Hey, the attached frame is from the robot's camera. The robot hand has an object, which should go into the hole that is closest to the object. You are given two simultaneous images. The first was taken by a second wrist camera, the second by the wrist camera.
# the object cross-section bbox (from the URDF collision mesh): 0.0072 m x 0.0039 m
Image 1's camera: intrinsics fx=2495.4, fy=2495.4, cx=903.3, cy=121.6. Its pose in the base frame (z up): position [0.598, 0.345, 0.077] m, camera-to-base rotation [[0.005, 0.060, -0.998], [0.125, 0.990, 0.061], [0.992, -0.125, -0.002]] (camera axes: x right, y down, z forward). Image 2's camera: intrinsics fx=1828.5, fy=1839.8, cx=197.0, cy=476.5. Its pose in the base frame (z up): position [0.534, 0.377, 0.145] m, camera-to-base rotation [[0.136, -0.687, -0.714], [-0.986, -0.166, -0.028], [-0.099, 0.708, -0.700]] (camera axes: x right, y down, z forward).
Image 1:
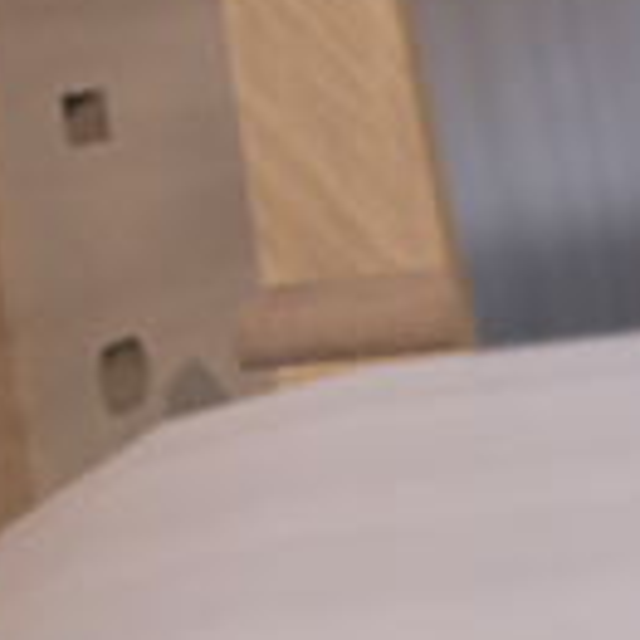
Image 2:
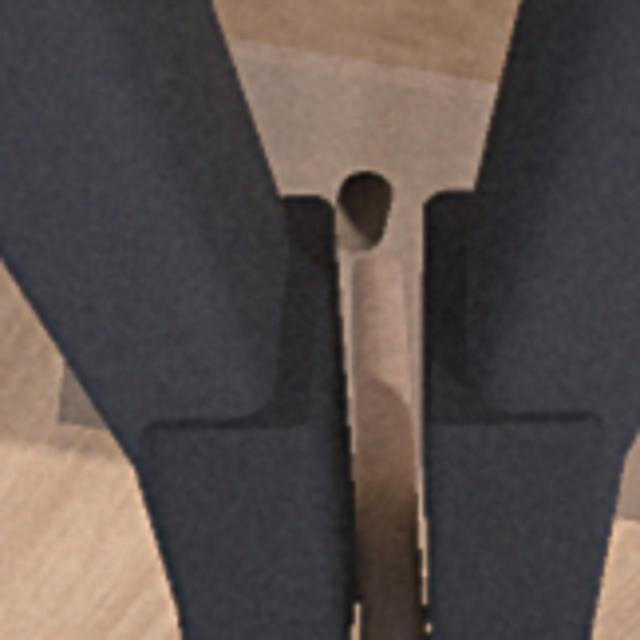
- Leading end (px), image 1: (256, 327)
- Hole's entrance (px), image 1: (124, 376)
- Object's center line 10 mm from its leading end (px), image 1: (407, 312)
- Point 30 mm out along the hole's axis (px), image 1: (606, 320)
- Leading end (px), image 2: (377, 294)
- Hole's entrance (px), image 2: (361, 212)
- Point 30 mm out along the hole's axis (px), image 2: (352, 458)
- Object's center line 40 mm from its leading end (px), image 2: (391, 611)
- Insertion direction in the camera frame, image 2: [0.09, -0.65, 0.76]
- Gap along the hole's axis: 8 mm
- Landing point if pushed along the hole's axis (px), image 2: (378, 236)
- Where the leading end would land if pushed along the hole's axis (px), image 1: (132, 342)
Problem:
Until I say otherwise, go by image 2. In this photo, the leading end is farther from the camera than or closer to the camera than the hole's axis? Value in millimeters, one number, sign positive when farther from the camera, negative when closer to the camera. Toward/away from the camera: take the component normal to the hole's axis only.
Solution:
2
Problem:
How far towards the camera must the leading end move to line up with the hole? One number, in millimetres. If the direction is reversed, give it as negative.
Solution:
2
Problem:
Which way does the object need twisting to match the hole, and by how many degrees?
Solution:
Clockwise, 14°
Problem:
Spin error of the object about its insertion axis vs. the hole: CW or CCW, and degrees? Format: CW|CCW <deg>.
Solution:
CCW 14
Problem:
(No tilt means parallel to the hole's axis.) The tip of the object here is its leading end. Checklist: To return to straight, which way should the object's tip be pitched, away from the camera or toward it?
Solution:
The tip should be pitched 8° toward the camera.
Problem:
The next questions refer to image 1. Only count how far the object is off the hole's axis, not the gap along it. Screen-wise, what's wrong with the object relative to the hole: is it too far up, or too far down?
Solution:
It's too far up on the screen.
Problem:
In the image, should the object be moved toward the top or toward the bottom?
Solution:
Bottom
